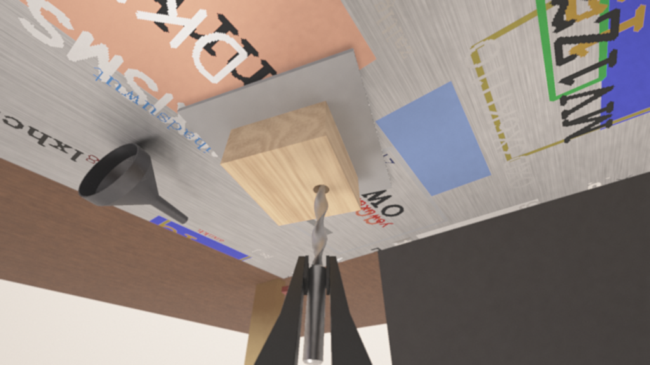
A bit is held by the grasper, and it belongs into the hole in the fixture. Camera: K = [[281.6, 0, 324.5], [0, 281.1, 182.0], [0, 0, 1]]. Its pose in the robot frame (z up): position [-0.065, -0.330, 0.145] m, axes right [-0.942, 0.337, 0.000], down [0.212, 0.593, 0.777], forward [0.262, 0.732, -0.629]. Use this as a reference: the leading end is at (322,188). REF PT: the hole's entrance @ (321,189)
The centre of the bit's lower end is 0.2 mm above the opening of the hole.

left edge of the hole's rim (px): (313,189)
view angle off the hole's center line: 52°
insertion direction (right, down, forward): [0.00, -0.78, 0.63]
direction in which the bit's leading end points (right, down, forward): [0.04, -0.77, 0.63]
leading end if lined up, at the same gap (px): (321,190)
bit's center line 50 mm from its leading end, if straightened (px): (321,263)
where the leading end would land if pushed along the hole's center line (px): (322,188)

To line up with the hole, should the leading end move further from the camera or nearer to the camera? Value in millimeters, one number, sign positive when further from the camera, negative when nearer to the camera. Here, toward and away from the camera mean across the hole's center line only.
1.4

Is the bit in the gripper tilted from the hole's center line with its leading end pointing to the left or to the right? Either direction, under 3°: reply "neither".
neither

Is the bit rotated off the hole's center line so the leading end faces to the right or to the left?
right

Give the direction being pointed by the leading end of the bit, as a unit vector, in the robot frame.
[-0.03, 0.01, -1.00]

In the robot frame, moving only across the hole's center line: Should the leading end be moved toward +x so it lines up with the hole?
yes

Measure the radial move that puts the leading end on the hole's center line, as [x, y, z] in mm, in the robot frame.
[1.0, 1.1, 0.0]
